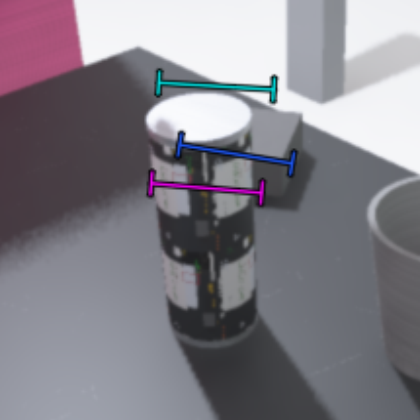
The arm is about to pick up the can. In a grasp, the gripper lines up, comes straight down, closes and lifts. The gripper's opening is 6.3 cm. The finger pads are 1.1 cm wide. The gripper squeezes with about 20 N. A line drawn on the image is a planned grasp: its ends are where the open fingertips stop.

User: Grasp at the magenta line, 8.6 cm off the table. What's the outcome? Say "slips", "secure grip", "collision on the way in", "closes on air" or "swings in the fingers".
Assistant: secure grip
